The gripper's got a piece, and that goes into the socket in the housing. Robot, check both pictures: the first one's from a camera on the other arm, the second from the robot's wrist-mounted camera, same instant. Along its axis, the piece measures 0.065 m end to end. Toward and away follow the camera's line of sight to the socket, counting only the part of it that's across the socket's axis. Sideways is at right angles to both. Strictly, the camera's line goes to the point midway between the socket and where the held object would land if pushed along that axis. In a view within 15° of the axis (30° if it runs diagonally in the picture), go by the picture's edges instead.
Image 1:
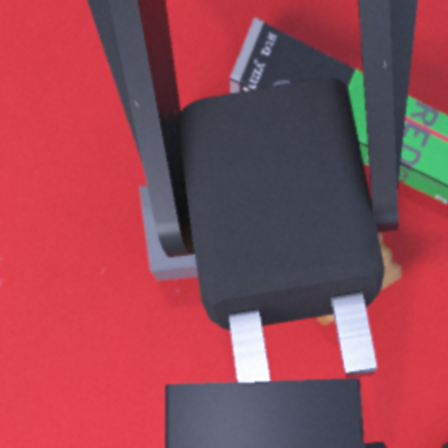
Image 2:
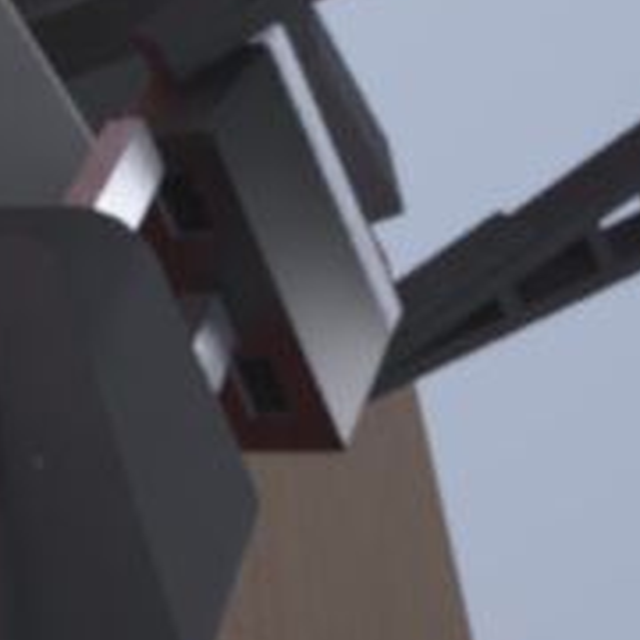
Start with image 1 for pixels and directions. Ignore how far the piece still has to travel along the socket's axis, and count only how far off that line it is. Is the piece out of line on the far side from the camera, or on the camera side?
On the far side from the camera, 1.1 mm.
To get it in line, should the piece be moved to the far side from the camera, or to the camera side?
To the camera side, 1.1 mm.
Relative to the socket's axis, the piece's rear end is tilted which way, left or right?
left
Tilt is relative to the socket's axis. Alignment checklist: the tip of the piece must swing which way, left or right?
left
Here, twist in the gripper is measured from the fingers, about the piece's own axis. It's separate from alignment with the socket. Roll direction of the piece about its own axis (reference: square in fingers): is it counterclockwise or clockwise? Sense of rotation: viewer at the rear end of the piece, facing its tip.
counterclockwise
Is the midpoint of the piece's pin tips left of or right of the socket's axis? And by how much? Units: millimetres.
right, 9.3 mm
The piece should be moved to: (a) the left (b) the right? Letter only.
a
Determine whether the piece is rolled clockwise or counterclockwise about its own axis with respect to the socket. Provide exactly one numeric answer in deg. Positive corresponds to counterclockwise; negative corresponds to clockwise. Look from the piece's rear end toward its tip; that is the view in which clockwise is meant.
-5
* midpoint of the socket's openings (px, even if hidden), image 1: (263, 391)
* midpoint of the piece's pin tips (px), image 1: (308, 383)
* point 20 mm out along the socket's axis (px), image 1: (260, 301)
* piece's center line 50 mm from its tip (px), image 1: (273, 172)
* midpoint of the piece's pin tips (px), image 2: (175, 229)
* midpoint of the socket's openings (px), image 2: (221, 297)
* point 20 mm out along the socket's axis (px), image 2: (150, 426)
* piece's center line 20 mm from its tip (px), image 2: (107, 372)
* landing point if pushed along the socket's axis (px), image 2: (180, 219)
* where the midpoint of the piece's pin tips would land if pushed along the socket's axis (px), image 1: (308, 391)
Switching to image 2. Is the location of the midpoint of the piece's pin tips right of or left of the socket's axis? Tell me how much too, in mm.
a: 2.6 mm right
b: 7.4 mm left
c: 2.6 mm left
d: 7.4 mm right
b
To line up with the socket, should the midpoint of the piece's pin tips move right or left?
right
